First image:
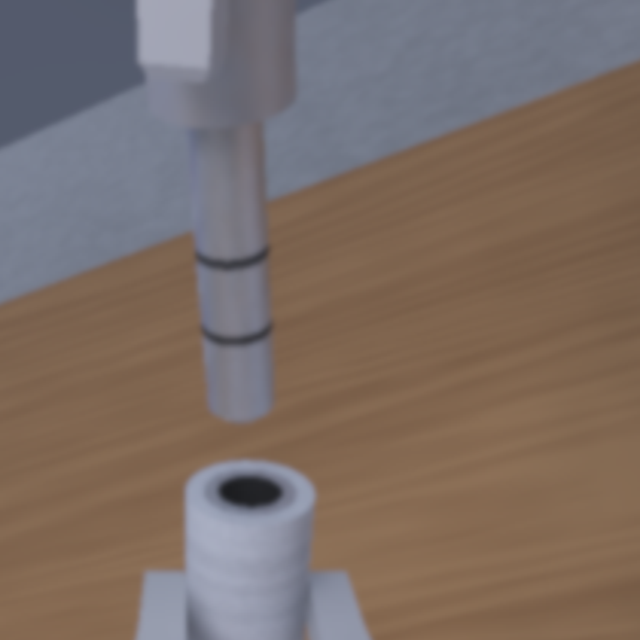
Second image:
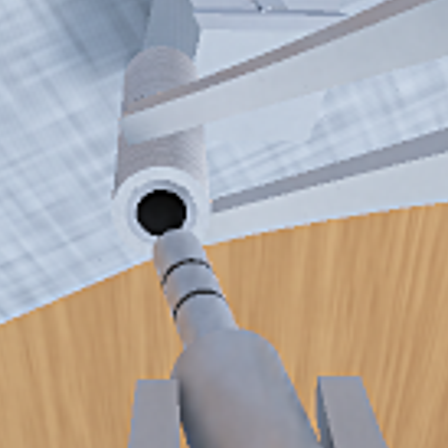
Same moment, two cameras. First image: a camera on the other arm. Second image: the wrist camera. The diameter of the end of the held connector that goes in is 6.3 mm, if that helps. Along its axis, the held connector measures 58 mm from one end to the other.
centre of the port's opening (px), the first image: [250, 491]
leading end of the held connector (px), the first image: [242, 409]
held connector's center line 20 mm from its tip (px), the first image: [229, 215]
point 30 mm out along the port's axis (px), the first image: [262, 196]
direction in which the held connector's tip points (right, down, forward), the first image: [0.09, 0.77, 0.63]
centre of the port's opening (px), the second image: [161, 213]
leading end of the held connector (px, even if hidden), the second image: [175, 249]
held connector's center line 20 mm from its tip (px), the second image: [207, 329]
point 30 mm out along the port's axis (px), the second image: [161, 319]
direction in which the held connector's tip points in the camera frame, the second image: [-0.17, -0.46, 0.87]
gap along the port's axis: 10 mm
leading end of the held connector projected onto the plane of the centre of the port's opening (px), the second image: [175, 217]
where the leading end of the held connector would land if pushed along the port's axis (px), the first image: [238, 499]
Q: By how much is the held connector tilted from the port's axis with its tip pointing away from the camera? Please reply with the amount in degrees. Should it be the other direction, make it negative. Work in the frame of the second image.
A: -2
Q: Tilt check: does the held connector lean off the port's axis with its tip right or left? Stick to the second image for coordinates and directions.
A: left
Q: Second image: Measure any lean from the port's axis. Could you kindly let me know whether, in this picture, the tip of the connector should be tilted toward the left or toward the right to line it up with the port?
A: The tip should be tilted toward the right.
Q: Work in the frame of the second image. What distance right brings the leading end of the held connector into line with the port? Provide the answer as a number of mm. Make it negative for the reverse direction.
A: -2
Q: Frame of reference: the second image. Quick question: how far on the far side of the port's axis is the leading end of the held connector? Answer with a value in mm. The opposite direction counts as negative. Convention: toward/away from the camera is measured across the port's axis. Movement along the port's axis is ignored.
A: +1
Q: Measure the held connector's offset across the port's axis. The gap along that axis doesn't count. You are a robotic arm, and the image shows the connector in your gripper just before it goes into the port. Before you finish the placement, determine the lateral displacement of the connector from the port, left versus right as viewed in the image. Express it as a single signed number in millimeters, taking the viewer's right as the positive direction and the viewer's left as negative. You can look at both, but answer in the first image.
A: -1 mm
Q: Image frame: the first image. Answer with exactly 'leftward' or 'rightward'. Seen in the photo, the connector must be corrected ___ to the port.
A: rightward
